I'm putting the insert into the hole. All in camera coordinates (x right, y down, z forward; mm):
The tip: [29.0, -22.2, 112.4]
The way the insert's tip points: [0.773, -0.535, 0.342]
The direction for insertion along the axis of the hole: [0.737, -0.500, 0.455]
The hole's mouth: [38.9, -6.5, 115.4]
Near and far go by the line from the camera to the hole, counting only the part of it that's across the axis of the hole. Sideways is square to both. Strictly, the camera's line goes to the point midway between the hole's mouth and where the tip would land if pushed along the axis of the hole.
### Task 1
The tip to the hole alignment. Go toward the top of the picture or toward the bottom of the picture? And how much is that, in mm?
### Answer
18 mm down

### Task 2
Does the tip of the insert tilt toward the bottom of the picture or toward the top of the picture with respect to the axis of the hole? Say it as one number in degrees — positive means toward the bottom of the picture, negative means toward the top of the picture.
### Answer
0

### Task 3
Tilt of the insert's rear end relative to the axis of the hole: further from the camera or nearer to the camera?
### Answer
Further
